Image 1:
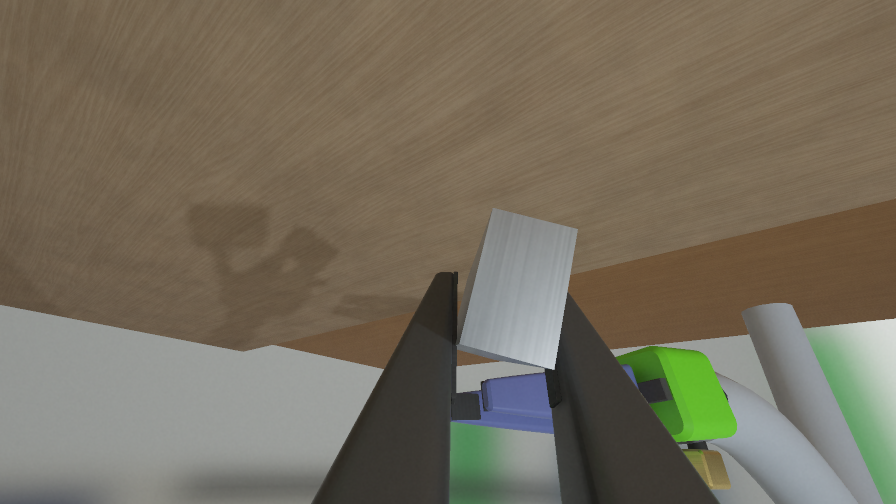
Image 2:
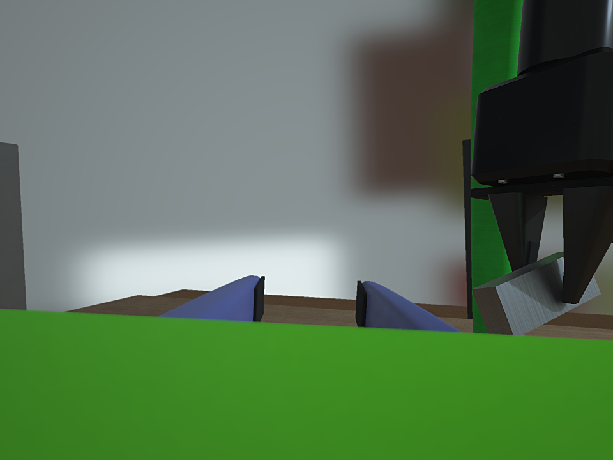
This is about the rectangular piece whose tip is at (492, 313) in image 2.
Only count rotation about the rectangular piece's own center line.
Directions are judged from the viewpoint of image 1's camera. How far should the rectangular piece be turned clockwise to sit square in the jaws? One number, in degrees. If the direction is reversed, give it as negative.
-13
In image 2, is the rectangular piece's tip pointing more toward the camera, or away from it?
Toward
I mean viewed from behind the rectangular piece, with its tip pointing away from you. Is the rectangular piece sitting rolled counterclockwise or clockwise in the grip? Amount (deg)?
13° clockwise
